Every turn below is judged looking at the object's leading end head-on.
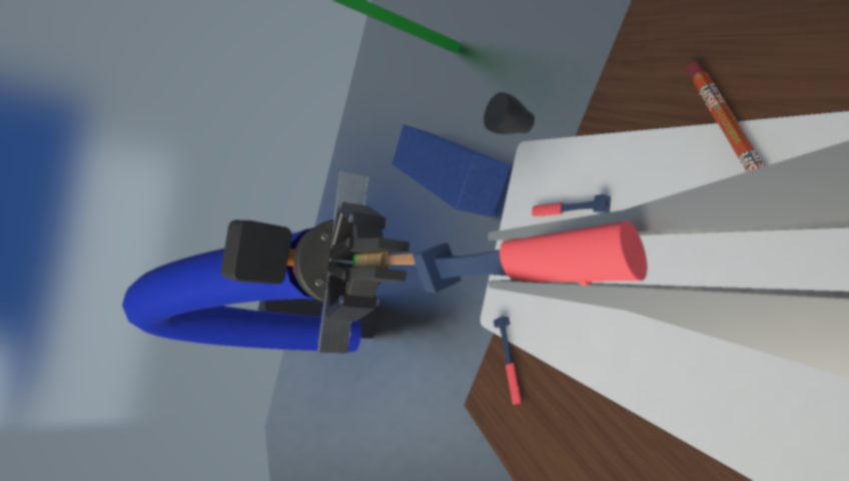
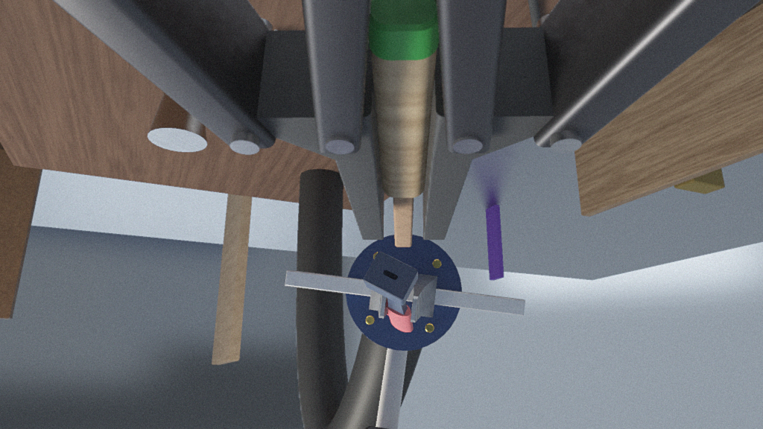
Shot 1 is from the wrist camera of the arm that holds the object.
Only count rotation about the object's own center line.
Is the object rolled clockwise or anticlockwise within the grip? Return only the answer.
Clockwise
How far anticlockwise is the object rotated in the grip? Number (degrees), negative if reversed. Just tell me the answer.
-20.7
